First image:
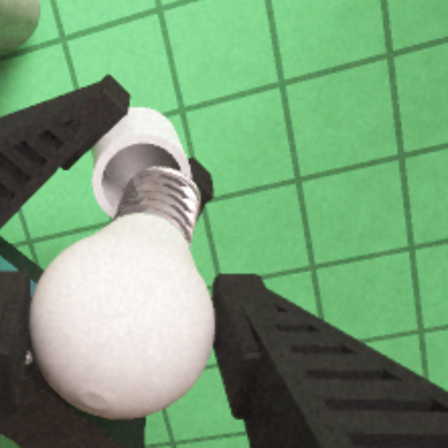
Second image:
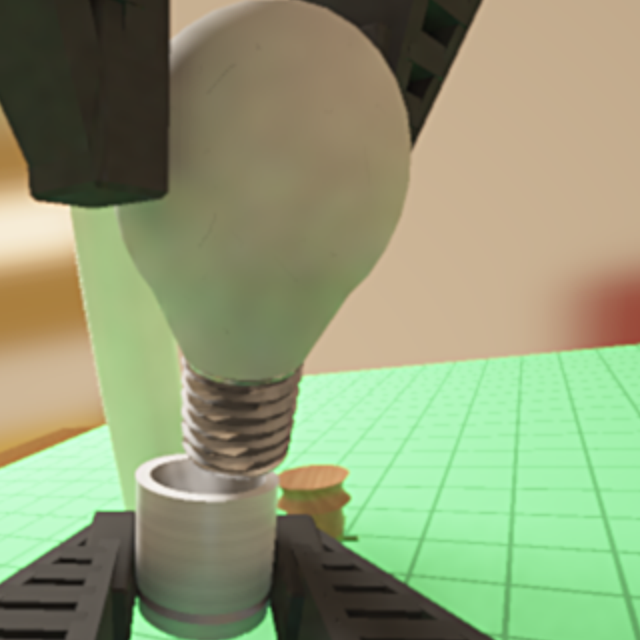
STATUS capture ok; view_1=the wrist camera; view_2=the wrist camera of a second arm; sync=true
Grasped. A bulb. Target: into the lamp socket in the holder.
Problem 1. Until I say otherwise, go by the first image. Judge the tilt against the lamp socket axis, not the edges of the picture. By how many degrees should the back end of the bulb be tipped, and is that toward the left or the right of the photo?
19.4°, toward the right.
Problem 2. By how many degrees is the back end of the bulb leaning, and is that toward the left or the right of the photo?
19.4°, toward the left.
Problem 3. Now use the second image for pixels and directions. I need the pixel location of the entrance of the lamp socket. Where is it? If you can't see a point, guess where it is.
[207, 474]
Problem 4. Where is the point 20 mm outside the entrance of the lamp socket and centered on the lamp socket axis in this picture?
[212, 342]
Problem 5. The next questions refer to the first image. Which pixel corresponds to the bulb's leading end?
[163, 196]
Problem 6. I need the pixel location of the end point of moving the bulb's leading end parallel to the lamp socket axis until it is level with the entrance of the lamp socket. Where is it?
[161, 189]
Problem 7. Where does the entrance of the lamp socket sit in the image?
[141, 182]
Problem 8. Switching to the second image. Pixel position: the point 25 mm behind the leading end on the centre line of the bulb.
[248, 289]
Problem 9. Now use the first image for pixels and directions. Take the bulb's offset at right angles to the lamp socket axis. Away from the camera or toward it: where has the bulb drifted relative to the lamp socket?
Away from it
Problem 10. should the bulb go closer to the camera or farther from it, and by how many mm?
closer to the camera, 2.7 mm
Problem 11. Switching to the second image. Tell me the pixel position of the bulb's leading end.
[236, 446]
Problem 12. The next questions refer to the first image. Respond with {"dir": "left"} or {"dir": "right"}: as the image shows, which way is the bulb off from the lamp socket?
{"dir": "right"}
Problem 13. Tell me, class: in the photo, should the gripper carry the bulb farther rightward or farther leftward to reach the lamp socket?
It should carry it farther leftward.
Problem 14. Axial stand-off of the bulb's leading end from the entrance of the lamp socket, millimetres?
4.1 mm
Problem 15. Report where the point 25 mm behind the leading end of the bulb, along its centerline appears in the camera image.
[136, 276]
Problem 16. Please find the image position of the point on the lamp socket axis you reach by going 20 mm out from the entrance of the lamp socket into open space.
[148, 220]
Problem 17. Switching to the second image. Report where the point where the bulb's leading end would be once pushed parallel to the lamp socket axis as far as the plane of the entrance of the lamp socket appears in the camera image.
[234, 471]
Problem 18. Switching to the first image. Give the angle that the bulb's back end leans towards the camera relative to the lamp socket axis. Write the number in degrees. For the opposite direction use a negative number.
-10.9
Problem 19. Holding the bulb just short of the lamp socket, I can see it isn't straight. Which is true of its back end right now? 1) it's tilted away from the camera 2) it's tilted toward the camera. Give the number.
1
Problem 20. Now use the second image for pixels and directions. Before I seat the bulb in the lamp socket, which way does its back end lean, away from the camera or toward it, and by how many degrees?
Toward the camera, by 22.2 degrees.
